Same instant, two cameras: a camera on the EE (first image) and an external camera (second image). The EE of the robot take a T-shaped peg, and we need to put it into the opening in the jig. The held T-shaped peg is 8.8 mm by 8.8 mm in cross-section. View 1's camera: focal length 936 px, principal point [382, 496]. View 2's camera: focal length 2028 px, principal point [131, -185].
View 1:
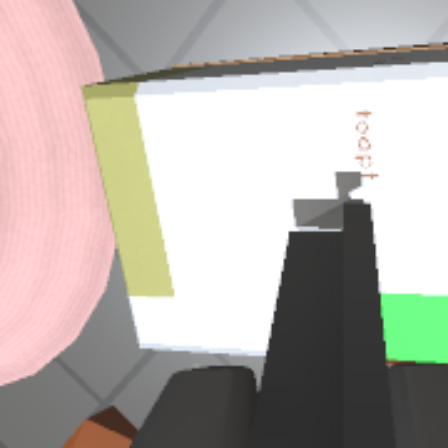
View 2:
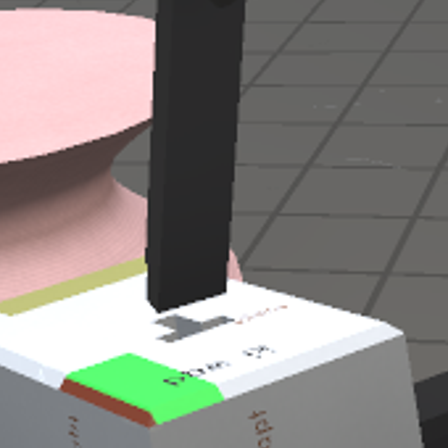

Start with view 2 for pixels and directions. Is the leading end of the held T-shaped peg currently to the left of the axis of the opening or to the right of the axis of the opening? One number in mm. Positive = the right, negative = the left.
-0.2
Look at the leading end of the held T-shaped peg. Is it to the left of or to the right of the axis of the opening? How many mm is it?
left, 0.2 mm
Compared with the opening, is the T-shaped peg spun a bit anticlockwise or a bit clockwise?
clockwise
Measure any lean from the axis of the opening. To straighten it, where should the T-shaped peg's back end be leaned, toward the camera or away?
It should be leaned away from the camera.
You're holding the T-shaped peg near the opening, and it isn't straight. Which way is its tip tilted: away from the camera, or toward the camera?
away
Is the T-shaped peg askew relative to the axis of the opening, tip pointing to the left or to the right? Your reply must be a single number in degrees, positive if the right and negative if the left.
-10
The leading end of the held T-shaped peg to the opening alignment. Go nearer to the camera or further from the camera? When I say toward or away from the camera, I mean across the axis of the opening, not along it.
further
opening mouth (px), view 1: [328, 213]
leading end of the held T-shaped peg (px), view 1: [330, 243]
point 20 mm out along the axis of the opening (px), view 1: [239, 262]
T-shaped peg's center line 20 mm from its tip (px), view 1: [328, 303]
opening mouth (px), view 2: [182, 324]
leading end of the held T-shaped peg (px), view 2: [173, 284]
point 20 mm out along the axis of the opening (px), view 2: [154, 155]
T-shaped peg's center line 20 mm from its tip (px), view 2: [181, 136]
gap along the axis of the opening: 5.8 mm
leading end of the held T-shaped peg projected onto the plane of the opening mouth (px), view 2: [182, 333]
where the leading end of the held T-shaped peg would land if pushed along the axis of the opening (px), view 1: [352, 230]
